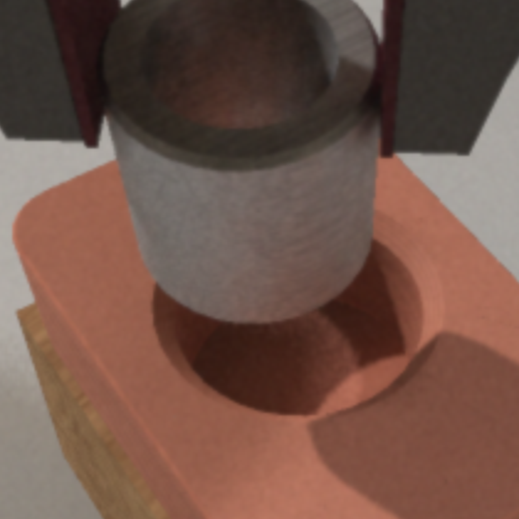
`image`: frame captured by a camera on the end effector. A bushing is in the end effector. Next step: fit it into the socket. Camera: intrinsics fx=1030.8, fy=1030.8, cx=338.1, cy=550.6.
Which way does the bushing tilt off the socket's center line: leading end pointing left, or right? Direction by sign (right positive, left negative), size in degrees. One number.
0.4
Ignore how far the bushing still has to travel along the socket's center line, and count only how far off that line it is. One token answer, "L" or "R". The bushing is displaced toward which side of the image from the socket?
L
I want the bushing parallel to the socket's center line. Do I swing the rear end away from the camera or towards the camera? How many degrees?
away, 3.8°
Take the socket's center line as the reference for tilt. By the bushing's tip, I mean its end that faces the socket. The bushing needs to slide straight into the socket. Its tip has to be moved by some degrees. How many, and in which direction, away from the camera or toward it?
3.8 degrees, toward the camera.
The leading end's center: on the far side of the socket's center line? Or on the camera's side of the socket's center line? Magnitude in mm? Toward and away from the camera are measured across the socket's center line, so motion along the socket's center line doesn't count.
camera's side, 3 mm
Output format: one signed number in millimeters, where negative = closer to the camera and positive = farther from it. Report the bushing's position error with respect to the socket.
-3
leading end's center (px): [255, 225]
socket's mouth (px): [298, 299]
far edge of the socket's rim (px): [292, 205]
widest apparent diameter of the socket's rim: 253 px
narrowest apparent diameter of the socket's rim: 197 px
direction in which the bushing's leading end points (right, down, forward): [-0.01, 0.39, 0.92]
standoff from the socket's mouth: 14 mm
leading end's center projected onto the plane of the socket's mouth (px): [263, 326]
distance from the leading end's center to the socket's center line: 5 mm
